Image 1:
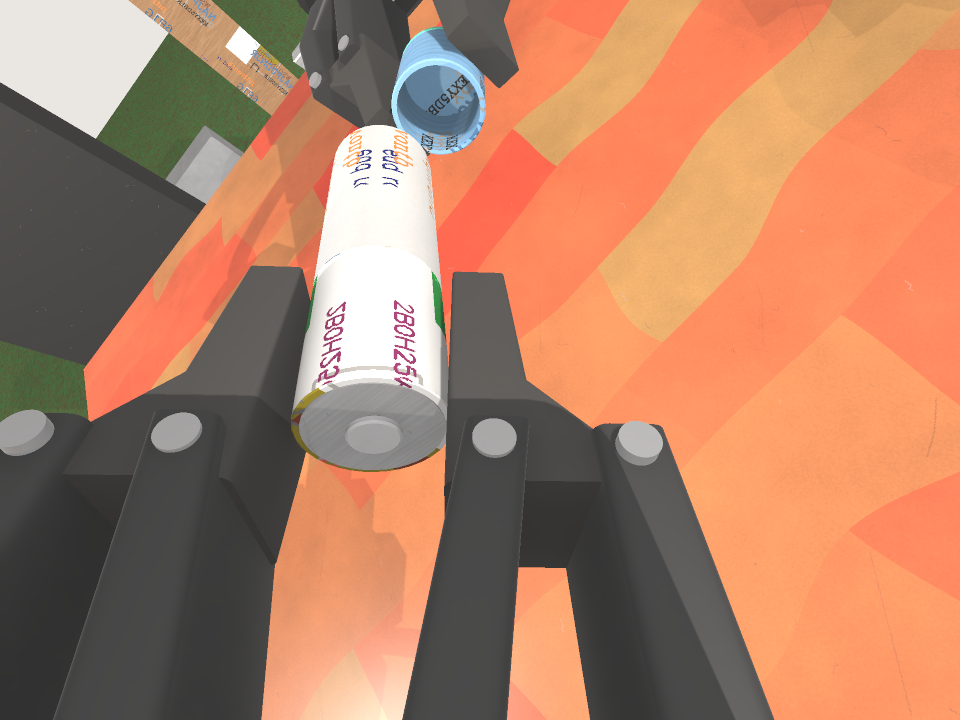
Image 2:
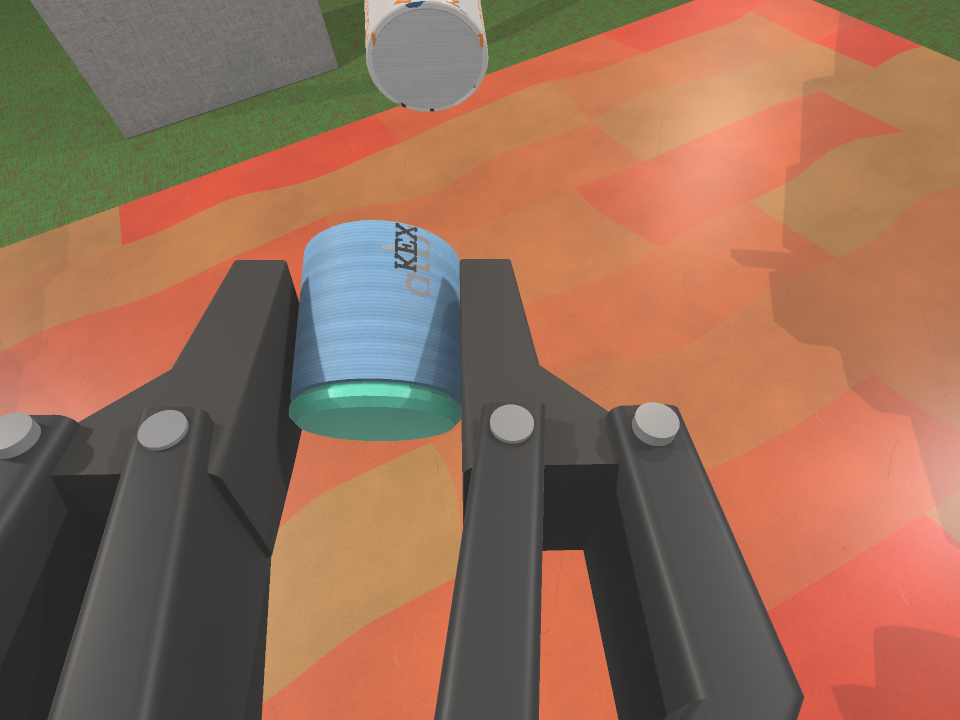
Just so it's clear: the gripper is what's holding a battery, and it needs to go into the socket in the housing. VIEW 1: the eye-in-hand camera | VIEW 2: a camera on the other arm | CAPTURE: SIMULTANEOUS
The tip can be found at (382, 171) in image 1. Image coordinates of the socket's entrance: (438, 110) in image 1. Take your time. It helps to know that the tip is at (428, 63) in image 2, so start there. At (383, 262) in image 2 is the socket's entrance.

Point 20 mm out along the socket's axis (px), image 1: (435, 144)
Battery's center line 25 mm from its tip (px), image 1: (380, 236)
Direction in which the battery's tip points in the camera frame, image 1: [-0.11, -0.72, 0.68]
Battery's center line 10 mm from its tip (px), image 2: (424, 24)
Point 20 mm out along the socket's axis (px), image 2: (387, 162)
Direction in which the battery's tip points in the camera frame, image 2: [0.10, 0.92, -0.39]
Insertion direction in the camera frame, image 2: [0.03, 0.94, -0.33]
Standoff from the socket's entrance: 34.5 mm
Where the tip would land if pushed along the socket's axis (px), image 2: (426, 236)
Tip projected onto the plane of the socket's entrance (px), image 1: (397, 107)

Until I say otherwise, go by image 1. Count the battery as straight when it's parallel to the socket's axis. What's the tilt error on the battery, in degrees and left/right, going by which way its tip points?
5° left

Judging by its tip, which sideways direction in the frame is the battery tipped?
Left

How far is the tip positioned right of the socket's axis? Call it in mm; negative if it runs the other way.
-10.6

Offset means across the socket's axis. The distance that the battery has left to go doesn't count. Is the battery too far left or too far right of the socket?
left

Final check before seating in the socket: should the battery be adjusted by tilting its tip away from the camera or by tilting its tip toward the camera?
It should be adjusted by tilting its tip 2° toward the camera.

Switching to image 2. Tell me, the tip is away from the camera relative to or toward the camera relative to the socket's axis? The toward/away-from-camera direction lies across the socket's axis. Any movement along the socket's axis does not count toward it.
Toward

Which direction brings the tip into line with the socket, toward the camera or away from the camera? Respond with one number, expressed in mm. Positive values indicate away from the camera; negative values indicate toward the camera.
8.6
